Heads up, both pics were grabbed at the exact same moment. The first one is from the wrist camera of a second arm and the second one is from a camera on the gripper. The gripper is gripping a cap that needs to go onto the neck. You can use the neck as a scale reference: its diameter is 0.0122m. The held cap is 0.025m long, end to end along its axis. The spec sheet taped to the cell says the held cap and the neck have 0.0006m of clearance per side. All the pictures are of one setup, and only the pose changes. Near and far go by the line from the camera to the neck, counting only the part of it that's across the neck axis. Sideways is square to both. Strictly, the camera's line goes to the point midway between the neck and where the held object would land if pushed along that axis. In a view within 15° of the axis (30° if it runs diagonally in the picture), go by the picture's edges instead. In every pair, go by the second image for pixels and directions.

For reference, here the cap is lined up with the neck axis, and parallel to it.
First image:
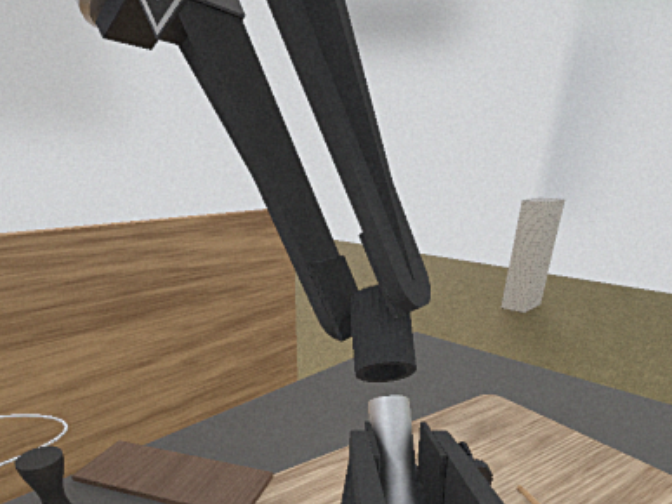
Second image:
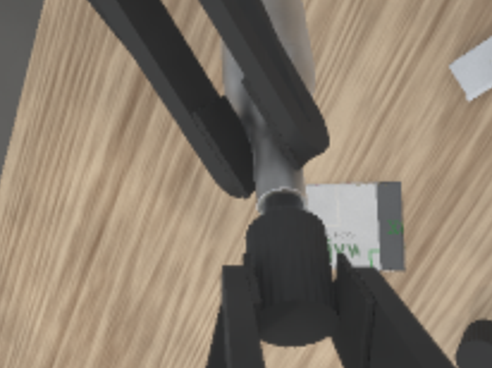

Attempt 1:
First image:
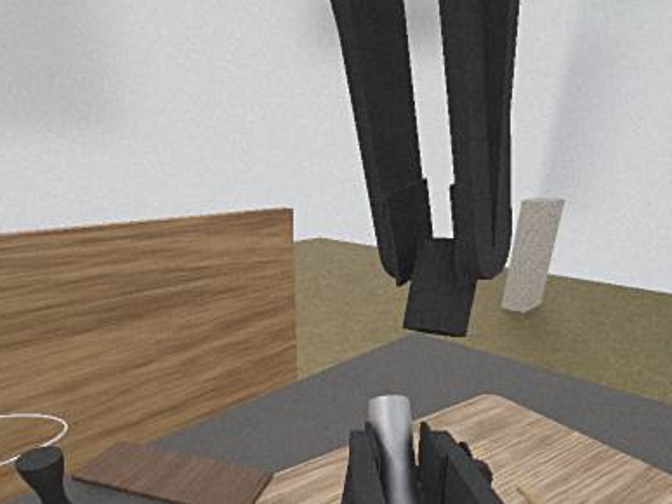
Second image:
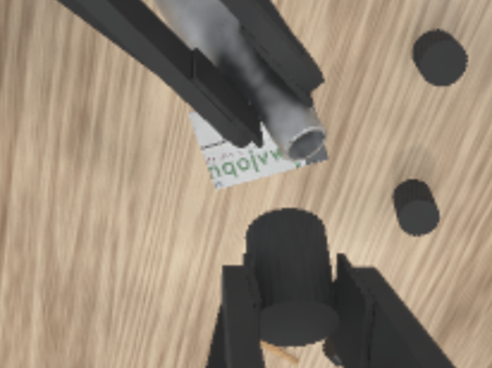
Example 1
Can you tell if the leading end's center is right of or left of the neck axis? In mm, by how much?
left, 15.4 mm
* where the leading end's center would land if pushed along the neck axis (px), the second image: (250, 175)
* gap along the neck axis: 18.4 mm

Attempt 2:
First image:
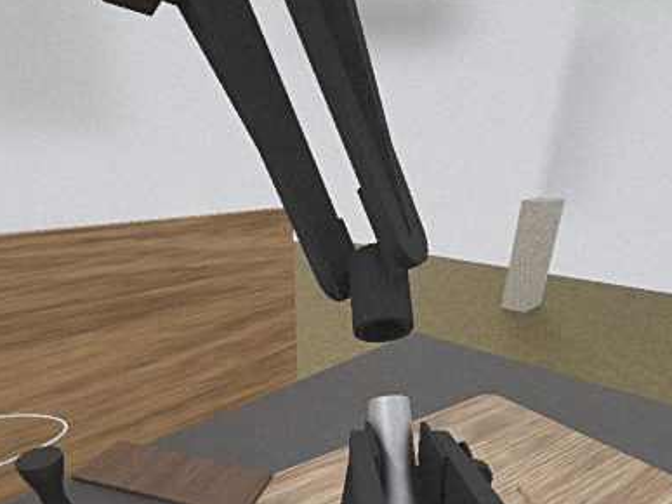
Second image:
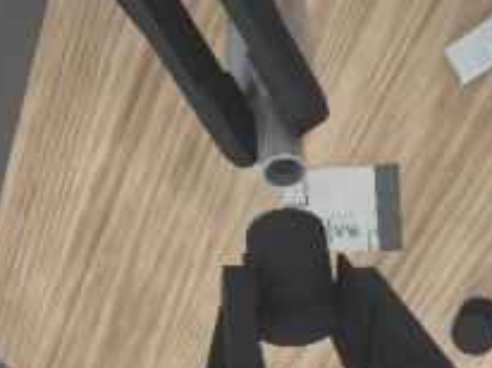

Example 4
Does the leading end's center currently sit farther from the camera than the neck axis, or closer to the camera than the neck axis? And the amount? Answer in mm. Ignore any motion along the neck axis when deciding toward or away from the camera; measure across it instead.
closer, 1.7 mm

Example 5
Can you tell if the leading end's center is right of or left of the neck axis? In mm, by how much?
left, 1.3 mm
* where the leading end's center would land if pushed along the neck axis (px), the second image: (278, 168)
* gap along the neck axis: 21.7 mm

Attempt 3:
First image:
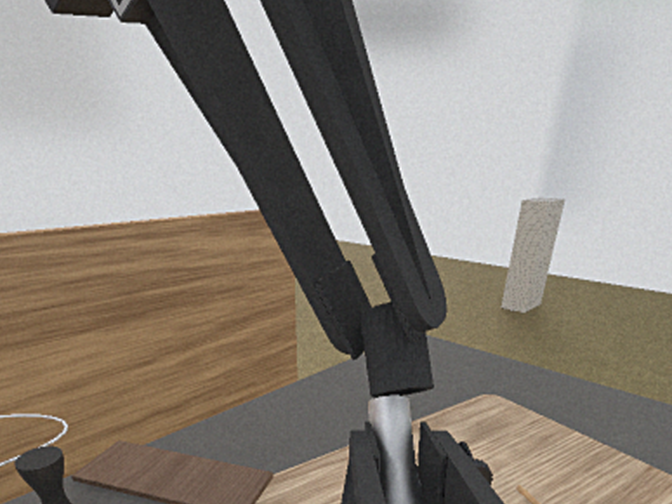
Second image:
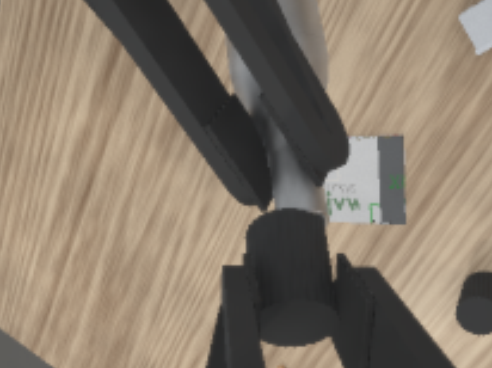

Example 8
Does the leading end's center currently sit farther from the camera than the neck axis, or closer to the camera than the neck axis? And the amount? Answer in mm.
farther, 0.1 mm

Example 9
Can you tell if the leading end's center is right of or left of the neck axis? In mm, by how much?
left, 4.5 mm
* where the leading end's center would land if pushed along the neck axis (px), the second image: (284, 227)
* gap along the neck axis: 1.8 mm
